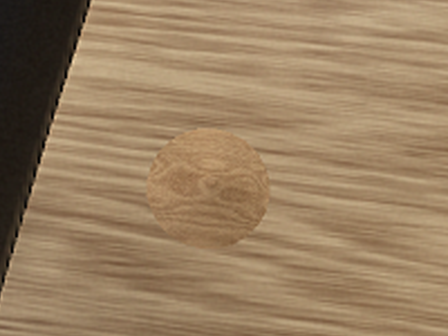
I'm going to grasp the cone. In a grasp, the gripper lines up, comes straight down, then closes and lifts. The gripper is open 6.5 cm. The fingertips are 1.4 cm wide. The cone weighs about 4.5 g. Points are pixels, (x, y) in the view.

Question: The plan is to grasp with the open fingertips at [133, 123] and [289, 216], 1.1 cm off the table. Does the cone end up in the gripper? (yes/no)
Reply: no
